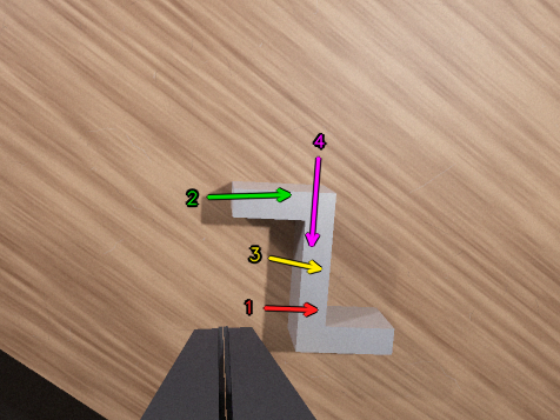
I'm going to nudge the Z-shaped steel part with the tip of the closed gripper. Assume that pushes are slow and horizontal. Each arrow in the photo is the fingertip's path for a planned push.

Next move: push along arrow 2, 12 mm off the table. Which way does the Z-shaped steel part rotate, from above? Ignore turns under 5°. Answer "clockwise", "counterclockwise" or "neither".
clockwise
